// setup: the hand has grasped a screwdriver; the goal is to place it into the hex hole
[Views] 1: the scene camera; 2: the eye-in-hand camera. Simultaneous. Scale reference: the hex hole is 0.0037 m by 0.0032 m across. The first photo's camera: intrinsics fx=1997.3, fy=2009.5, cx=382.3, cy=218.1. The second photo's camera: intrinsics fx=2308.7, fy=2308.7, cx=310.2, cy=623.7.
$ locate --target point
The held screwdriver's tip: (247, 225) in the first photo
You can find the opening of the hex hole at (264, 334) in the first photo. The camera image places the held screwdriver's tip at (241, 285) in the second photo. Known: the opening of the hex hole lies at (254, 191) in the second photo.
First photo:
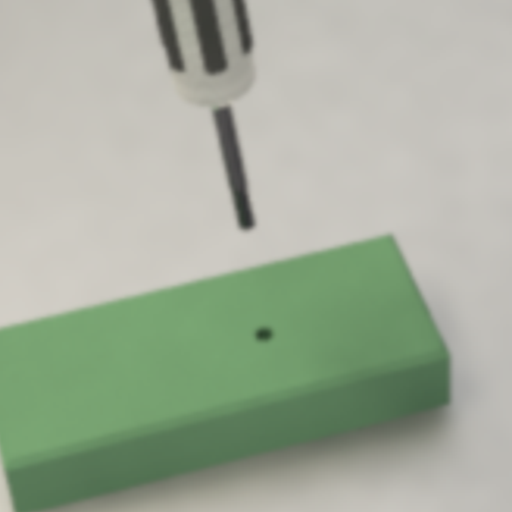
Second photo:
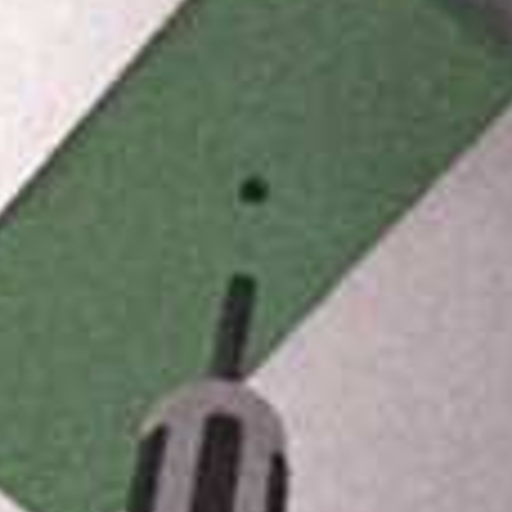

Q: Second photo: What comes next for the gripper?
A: Tilt the screwdriver's back end 2° right and 5° towards the camera, pivoting on its tip. Roll it 9° counterclockwise, as seen from its back end. Move the screwdriver 0.6 mm right and 1.1 mm towards the camera. Then guide it straight in.

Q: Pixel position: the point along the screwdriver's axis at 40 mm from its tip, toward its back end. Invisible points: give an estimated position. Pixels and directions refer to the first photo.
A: (208, 48)

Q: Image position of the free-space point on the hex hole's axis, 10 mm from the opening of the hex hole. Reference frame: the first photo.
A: (260, 294)

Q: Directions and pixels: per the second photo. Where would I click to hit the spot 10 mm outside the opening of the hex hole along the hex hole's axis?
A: (252, 220)

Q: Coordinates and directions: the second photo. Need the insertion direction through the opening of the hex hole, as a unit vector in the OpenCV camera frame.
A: [0.00, -0.49, 0.87]

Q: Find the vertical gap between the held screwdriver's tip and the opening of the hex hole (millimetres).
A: 27.4 mm

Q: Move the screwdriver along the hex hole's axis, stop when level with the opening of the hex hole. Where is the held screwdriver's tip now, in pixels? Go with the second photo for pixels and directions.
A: (247, 200)

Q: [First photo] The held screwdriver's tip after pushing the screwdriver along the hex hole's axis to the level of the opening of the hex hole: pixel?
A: (257, 336)

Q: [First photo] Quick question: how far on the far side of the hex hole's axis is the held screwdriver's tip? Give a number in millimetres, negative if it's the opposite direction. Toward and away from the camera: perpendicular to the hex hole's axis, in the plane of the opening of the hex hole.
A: -0.4

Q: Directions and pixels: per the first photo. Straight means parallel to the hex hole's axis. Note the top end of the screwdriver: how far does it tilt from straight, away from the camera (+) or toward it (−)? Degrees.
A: -2°

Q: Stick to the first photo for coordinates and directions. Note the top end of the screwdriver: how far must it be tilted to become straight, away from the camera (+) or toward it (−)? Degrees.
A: 2°
